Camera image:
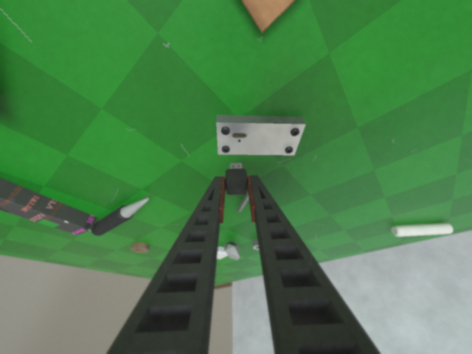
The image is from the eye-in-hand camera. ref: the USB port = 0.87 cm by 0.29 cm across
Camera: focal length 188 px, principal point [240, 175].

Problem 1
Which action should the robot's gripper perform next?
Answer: Tilt the grasped plug's tail end 6 degrees away from the camera, pivoting on its tip. Roll it 3 degrees clockwise, as seen from its tail end. Shift the grasped plug 3.2 mm right and 12.8 mm towards the camera. Then push it straight in.
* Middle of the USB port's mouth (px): [239, 135]
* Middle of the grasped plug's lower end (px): [235, 164]
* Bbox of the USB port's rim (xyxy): [233, 133, 246, 137]
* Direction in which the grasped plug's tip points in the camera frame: [-0.03, -0.69, 0.72]
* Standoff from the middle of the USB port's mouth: 13.7 mm
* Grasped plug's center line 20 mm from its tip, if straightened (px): [236, 189]
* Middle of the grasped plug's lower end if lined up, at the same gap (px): [240, 149]
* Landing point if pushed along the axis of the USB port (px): [235, 150]
